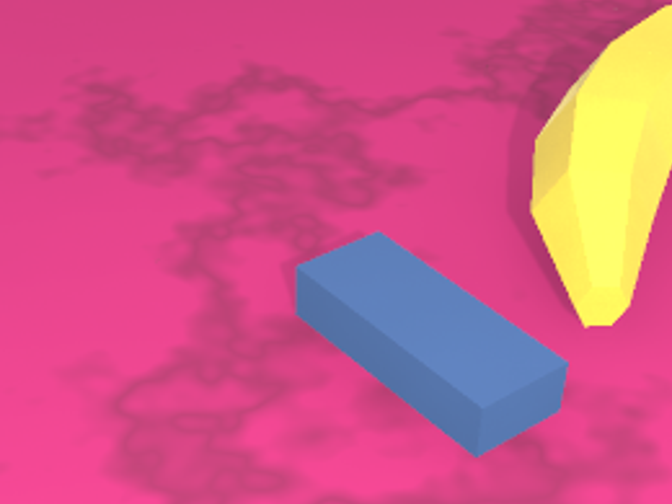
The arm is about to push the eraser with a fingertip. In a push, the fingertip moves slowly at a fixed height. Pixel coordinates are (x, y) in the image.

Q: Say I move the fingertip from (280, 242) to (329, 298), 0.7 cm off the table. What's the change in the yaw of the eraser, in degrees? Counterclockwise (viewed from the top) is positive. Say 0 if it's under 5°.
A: 10
